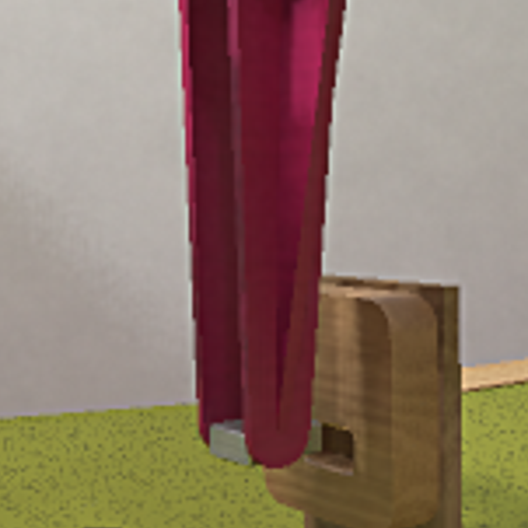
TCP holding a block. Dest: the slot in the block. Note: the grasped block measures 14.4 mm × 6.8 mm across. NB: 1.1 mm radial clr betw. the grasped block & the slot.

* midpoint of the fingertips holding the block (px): (253, 459)
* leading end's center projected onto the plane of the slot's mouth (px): (328, 425)
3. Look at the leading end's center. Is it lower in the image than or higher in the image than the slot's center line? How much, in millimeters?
higher, 4.4 mm
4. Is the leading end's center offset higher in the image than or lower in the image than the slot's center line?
higher
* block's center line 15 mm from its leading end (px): (247, 442)
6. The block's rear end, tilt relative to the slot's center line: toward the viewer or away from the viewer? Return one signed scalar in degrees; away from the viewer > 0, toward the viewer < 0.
0
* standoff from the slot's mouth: 7.7 mm
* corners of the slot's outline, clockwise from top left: (303, 420), (351, 432), (352, 473), (303, 459)
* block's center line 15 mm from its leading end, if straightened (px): (247, 442)
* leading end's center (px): (302, 430)
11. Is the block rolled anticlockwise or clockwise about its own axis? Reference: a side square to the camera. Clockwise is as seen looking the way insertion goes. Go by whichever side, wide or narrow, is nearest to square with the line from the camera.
clockwise
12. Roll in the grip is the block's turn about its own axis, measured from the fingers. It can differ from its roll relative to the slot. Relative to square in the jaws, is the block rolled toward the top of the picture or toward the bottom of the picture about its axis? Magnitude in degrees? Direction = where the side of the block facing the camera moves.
0°
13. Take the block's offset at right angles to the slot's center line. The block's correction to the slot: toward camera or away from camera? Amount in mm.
Away from camera, 2.1 mm.
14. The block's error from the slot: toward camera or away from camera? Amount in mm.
Toward camera, 2.1 mm.
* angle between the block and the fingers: 93°
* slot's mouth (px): (327, 446)
